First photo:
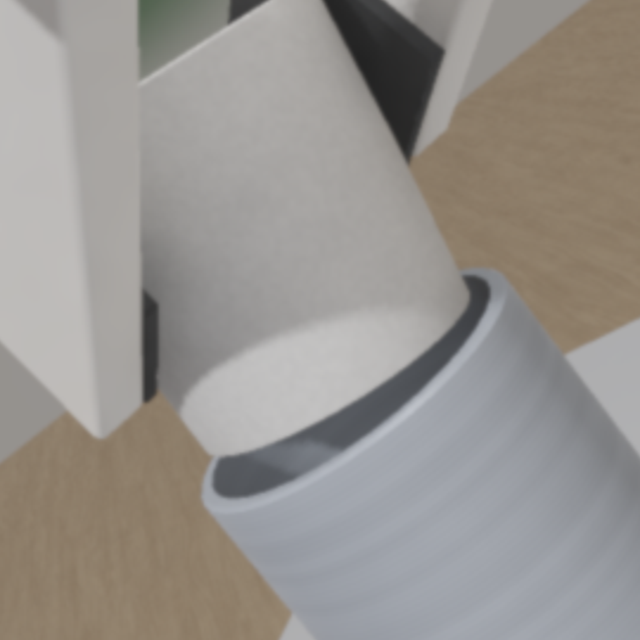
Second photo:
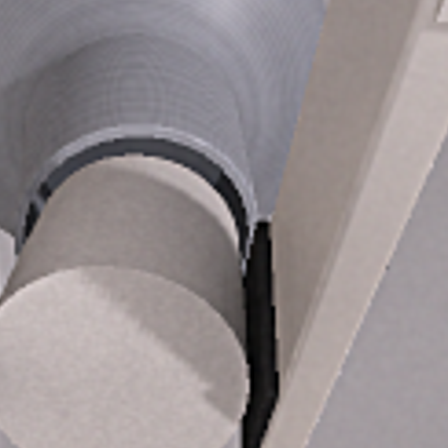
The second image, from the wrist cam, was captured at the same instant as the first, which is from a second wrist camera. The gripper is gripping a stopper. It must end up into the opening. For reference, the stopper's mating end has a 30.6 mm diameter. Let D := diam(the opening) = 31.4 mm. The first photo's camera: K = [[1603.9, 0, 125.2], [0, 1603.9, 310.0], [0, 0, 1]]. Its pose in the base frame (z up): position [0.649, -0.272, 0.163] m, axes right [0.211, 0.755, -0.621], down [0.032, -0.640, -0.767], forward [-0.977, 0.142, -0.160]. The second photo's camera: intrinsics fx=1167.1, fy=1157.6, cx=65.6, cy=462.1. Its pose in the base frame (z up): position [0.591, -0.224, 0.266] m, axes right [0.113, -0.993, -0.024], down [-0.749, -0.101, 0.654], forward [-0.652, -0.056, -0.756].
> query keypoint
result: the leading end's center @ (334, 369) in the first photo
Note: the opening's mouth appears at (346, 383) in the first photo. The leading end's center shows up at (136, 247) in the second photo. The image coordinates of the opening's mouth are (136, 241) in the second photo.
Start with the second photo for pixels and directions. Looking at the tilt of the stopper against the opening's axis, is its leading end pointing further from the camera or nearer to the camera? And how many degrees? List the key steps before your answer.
Leading end at (136, 247)
30 mm back along its center line: (112, 376)
If it were straight, that would be at (142, 376)
The difference has a component of 0.2 px nearer to the camera
At about 6.69 px/mm, that's 0.2 / 6.69 = 0.0 mm
Its tail end leans asin(0.0 / 30) = 0° that way
Answer: 0°

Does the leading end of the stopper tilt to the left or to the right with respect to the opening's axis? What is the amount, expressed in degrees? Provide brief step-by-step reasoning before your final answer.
Leading end at (136, 247)
30 mm back along its center line: (112, 376)
If it were straight, that would be at (142, 376)
The difference has a component of 29.9 px to the left
At about 8.4 px/mm, that's 29.9 / 8.4 = 3.6 mm
Its tail end leans asin(3.6 / 30) = 7° that way, so its leading end points to the right
Answer: 7° right
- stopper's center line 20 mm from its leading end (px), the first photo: (219, 184)
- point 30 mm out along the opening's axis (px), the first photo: (144, 127)
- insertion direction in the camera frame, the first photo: [0.62, 0.77, 0.16]
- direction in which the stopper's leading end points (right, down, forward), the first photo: [0.53, 0.84, 0.12]
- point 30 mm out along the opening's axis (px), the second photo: (141, 367)
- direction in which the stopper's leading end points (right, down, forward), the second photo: [0.14, -0.65, 0.74]
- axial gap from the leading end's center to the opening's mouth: 1.8 mm
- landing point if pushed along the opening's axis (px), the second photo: (136, 241)
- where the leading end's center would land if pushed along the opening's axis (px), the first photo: (346, 384)
